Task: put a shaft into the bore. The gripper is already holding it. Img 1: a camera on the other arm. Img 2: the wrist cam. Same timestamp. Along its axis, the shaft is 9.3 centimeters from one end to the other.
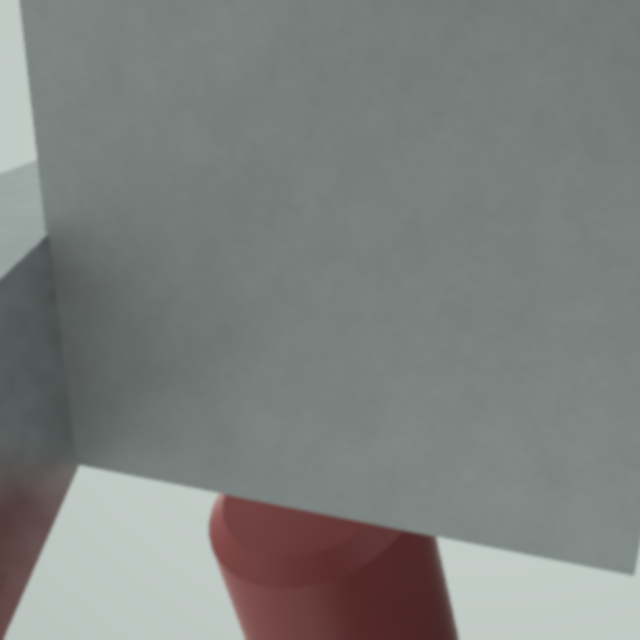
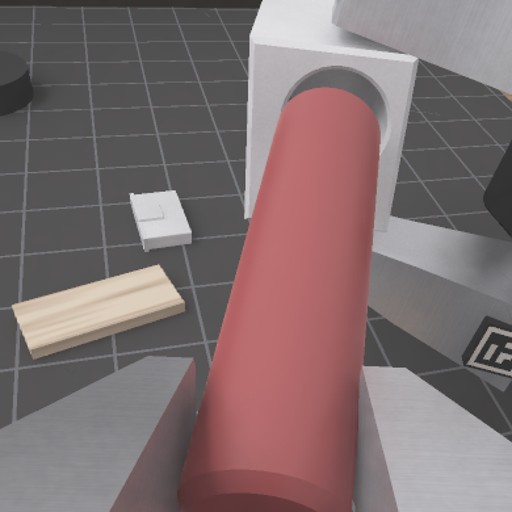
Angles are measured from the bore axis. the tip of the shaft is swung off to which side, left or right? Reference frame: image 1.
left
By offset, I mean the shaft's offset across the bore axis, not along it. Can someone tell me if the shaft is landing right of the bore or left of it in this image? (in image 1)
It's landing left of it.
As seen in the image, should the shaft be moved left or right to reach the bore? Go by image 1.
Right
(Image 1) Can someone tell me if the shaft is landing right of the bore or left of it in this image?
It's landing left of it.
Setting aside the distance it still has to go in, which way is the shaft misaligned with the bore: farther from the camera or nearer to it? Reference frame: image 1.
Farther
